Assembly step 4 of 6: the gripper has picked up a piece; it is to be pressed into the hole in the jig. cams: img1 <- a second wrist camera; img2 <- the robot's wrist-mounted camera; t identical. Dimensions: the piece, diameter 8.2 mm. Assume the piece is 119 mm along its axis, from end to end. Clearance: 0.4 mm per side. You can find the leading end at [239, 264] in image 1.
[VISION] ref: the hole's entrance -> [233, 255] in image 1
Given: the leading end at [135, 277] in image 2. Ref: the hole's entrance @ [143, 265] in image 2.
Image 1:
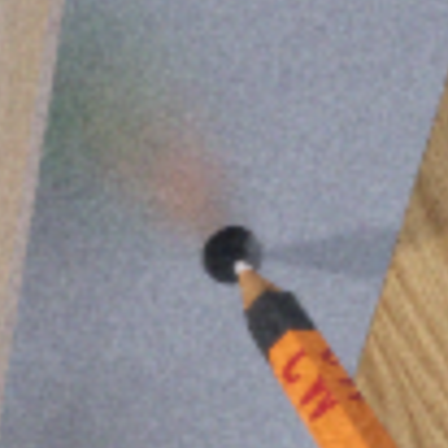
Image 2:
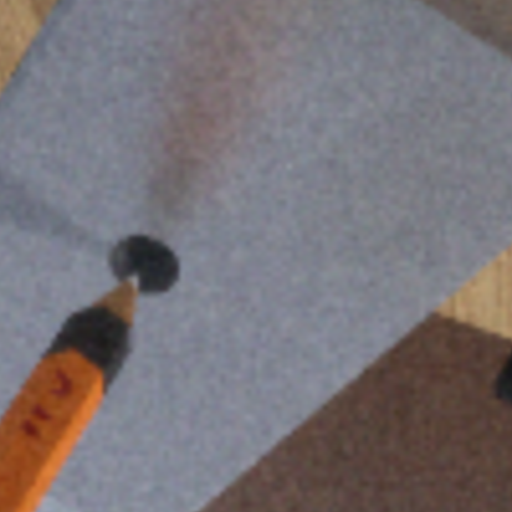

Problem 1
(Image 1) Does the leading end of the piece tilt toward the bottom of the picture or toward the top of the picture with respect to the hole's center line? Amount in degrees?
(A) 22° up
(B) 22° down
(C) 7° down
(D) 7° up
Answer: D

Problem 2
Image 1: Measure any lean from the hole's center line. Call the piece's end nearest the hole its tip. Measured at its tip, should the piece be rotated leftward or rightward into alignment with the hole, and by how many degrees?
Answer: Rightward, 3°

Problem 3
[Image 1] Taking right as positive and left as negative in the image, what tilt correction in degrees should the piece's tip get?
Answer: 3°

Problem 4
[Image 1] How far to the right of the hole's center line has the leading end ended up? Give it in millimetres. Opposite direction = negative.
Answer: +0.2

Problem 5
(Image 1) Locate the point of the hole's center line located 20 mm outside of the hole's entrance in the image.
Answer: [275, 321]

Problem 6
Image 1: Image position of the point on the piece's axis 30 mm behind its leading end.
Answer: [320, 390]

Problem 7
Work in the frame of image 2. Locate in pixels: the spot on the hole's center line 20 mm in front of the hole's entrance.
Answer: [91, 375]

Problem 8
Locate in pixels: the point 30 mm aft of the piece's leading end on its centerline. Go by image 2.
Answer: [44, 421]

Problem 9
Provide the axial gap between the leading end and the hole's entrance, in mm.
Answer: 2.5 mm

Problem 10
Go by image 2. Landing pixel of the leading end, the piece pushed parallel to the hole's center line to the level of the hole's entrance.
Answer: [142, 264]

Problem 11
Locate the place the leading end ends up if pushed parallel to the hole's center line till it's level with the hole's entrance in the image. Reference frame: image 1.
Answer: [234, 256]

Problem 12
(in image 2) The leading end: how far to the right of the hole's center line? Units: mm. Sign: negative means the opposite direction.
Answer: -0.2
